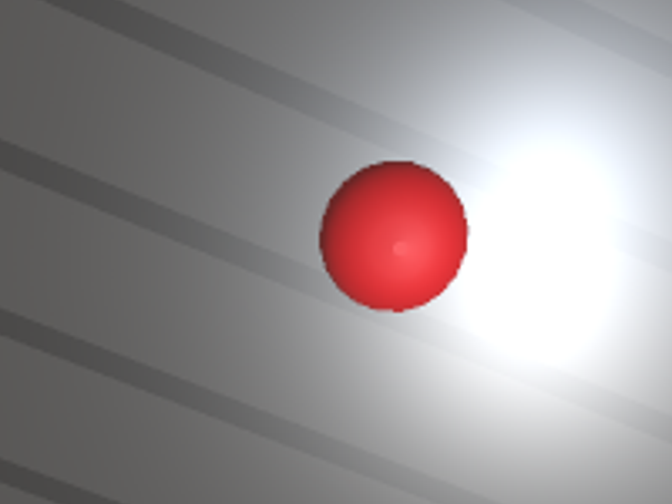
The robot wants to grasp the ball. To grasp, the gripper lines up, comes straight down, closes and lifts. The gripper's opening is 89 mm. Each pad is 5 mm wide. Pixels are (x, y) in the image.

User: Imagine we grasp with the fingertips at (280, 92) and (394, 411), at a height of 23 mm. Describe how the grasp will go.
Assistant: It slips out as the fingers close.
